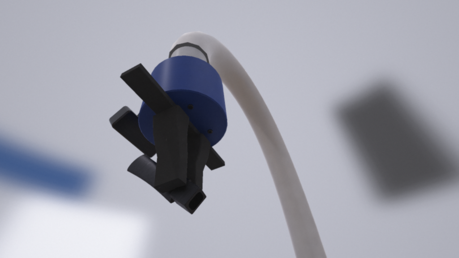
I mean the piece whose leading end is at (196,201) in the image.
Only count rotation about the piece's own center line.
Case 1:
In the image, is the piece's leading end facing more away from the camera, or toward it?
toward

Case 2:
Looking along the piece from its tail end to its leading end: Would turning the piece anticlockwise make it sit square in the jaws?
no
